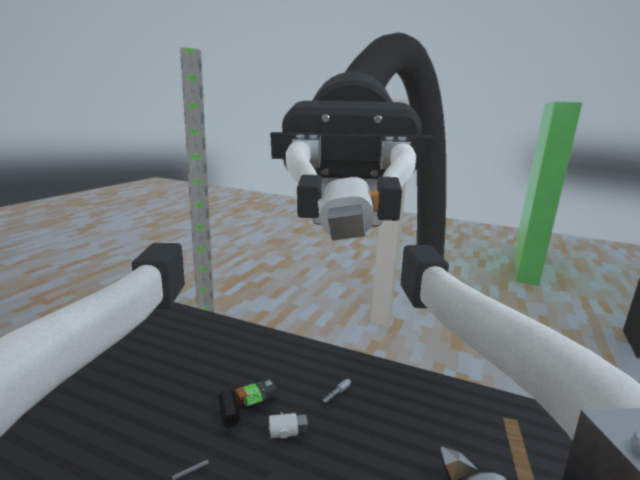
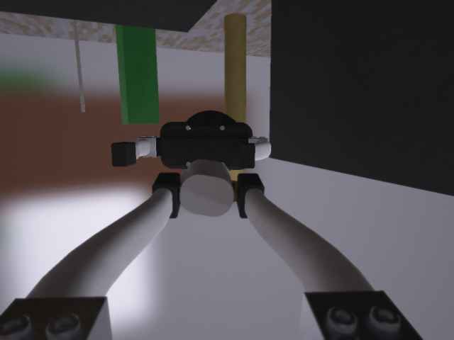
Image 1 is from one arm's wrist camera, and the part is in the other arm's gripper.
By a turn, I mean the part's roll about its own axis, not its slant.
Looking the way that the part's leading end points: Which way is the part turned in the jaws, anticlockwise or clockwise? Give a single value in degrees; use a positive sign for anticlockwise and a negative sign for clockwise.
-10

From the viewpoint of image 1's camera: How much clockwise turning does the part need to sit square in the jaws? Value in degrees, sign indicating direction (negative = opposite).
+10

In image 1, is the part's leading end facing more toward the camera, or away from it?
toward

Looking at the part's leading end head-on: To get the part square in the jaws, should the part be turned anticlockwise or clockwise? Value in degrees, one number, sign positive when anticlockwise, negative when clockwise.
-10

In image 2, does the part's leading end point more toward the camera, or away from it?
away
